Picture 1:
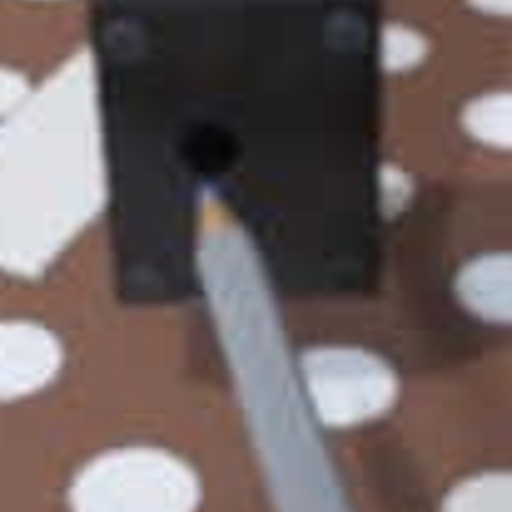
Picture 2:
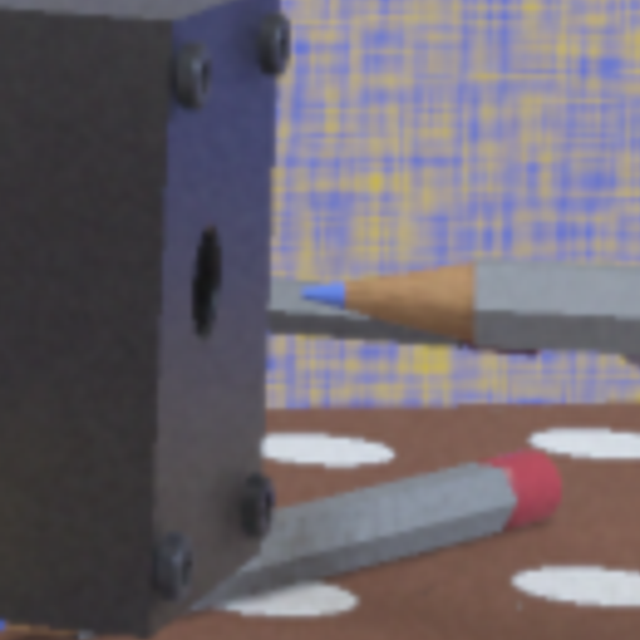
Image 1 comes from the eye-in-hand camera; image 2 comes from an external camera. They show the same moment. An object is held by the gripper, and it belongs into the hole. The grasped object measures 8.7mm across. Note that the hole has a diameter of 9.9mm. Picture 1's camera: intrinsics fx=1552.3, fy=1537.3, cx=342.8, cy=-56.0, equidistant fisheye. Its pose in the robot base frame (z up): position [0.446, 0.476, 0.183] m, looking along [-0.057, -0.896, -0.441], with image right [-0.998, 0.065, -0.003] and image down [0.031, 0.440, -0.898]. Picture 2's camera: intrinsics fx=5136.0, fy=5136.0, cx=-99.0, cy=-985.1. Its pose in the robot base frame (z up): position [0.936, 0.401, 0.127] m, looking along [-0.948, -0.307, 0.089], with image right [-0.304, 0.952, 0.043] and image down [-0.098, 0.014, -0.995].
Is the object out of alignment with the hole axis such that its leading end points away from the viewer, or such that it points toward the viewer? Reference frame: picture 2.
toward
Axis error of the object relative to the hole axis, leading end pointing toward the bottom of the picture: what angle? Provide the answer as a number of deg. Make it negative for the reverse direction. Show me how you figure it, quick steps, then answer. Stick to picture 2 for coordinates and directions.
Leading end at [302, 293]
20 mm back along its center line: [516, 304]
If it were straight, that would be at [512, 313]
The difference has a component of 9.4 px toward the top of the picture
At about 11.03 px/mm, that's 9.4 / 11.03 = 0.9 mm
Its back end leans asin(0.9 / 20) = 3° that way, so its leading end points toward the bottom of the picture
=> 3
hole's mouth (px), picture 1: [211, 152]
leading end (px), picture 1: [205, 188]
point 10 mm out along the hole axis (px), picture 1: [210, 190]
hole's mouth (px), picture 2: [206, 283]
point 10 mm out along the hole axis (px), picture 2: [309, 292]
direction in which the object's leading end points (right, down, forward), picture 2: [-0.99, -0.02, 0.12]
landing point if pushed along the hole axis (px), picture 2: [204, 284]
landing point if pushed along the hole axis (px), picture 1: [206, 152]
